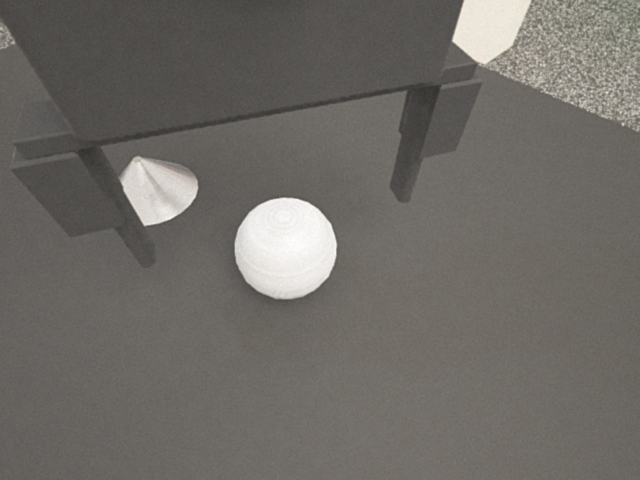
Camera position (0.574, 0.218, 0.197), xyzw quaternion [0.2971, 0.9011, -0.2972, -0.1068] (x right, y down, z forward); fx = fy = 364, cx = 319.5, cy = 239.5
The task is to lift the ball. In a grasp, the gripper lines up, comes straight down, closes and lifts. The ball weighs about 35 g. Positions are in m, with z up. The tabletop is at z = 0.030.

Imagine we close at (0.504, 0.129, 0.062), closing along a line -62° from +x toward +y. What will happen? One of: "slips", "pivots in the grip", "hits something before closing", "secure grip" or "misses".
slips
